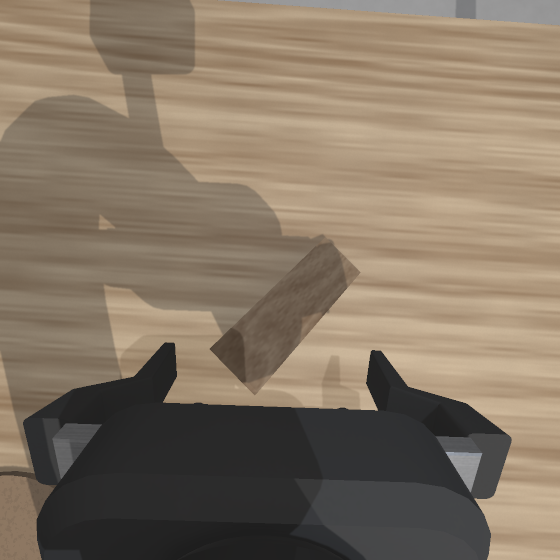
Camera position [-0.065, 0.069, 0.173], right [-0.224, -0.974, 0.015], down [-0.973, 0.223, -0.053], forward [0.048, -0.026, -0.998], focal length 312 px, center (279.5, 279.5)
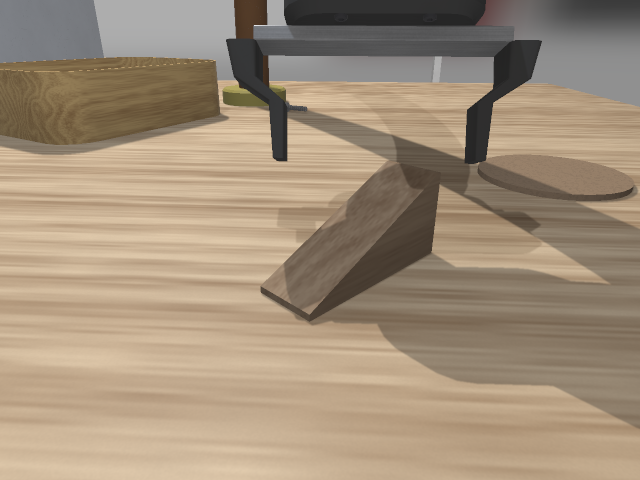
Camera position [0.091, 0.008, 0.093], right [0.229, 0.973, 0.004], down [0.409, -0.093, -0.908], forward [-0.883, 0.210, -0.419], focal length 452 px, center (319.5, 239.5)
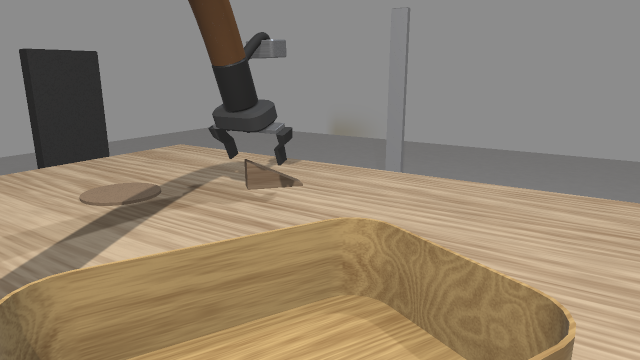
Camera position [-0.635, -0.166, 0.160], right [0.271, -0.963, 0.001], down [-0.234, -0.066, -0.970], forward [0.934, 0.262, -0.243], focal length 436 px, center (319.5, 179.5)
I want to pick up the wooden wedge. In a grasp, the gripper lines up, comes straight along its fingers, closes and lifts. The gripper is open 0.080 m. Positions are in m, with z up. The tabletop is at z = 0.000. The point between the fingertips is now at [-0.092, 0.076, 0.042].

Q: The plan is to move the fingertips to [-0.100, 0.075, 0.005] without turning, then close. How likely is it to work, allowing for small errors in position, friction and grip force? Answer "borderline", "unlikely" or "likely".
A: unlikely

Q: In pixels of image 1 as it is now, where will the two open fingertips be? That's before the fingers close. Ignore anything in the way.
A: [203, 360] and [354, 366]

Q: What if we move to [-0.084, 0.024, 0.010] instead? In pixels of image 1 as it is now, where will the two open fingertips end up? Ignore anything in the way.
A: [290, 310] and [442, 316]
